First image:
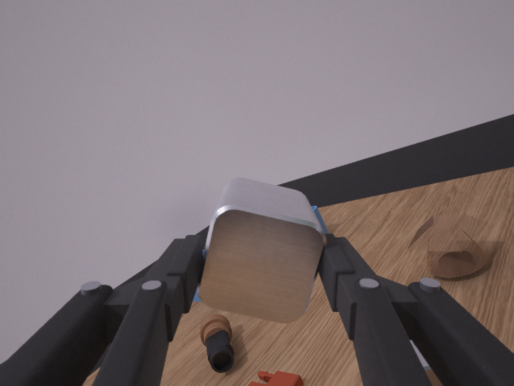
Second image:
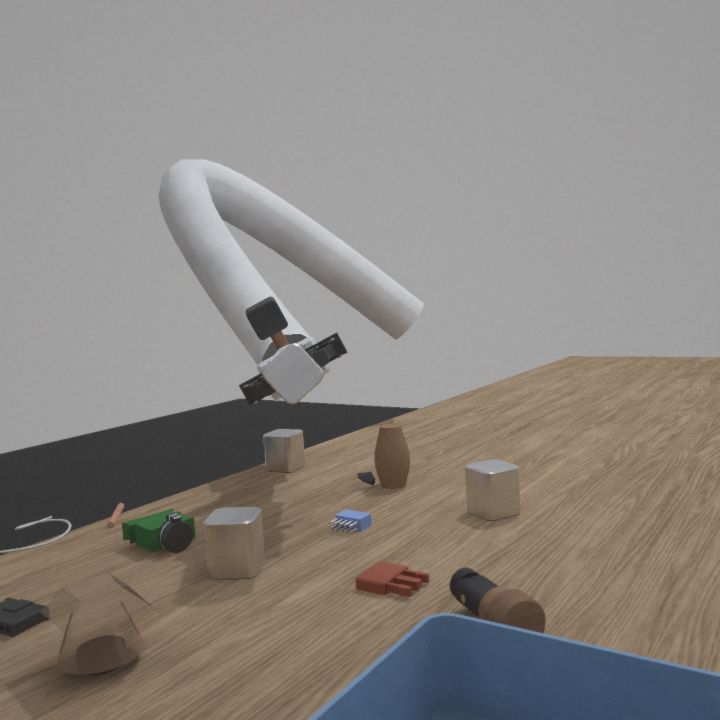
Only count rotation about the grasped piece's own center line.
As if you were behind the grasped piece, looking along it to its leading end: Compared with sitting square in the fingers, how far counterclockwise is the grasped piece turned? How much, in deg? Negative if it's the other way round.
-14

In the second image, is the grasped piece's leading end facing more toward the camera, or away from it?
toward

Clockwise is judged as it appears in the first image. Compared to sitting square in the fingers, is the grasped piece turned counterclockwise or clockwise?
clockwise
